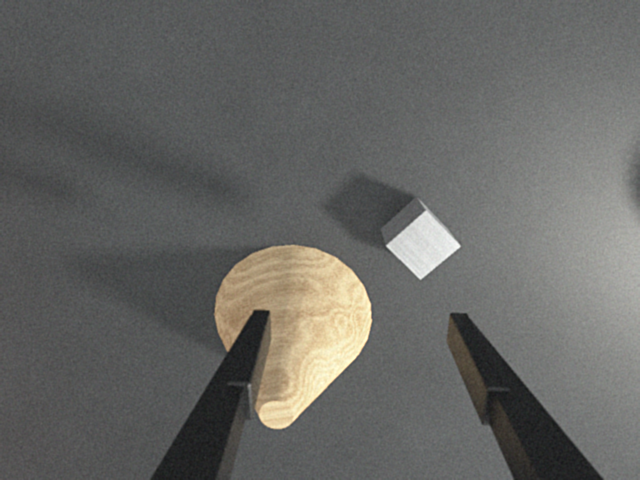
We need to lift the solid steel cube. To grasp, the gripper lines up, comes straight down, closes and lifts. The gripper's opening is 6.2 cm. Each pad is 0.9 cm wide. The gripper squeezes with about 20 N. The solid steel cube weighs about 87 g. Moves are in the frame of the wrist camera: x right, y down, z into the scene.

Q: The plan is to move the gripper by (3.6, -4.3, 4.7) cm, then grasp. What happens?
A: It slips out as the fingers close.
